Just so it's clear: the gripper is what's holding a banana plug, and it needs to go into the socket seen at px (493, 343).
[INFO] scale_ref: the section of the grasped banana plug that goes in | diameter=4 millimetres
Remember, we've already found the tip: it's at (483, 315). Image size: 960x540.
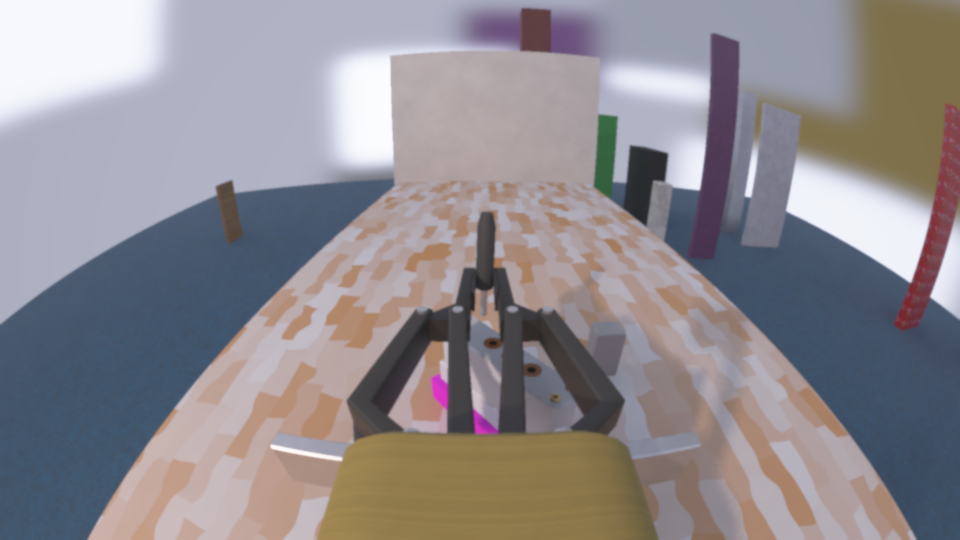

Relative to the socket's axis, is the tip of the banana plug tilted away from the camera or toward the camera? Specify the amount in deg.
toward, 1°

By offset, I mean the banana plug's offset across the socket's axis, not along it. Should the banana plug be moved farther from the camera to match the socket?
No

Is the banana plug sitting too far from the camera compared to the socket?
Yes

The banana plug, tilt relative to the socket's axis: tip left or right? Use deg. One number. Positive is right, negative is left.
-2
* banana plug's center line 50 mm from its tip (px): (486, 231)
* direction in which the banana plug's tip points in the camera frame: [-0.03, 0.91, 0.42]
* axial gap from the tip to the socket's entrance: 1.2 mm
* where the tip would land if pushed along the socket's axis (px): (483, 316)
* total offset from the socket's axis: 25.6 mm
